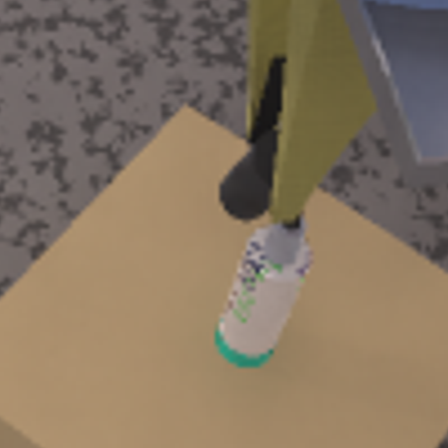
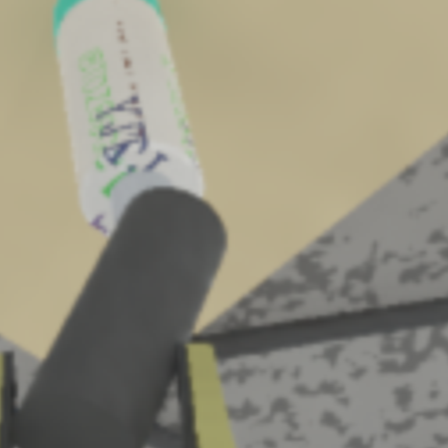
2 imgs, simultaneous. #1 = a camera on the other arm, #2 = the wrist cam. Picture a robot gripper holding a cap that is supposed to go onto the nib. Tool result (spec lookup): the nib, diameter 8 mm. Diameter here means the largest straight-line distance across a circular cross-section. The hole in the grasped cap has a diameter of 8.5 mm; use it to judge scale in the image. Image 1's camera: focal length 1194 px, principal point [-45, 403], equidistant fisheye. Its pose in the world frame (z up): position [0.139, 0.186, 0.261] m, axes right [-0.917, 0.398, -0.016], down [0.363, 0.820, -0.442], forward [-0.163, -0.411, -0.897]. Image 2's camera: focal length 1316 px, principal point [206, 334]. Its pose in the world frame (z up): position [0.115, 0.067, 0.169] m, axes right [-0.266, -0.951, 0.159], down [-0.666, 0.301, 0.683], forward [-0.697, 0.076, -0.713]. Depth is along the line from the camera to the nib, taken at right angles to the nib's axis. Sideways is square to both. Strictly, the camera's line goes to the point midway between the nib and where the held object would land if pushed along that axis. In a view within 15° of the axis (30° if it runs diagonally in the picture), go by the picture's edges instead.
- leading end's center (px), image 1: [245, 194]
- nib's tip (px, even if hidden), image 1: [298, 204]
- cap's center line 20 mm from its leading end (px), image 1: [267, 172]
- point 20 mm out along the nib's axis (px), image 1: [320, 145]
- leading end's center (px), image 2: [175, 231]
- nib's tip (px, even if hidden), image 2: [163, 297]
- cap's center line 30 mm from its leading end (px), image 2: [79, 433]
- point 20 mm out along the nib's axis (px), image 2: [190, 431]
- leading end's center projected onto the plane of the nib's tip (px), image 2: [169, 206]
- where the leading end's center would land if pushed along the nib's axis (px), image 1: [241, 206]
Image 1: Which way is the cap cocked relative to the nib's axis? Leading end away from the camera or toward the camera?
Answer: away
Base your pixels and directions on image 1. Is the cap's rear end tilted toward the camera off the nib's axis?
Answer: yes
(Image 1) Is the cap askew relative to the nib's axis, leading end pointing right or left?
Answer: left
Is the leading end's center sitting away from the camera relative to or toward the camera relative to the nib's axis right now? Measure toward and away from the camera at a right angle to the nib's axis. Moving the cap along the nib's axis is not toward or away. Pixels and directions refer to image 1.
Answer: toward
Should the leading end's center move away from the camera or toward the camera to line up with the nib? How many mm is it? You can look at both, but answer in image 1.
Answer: away, 5.7 mm
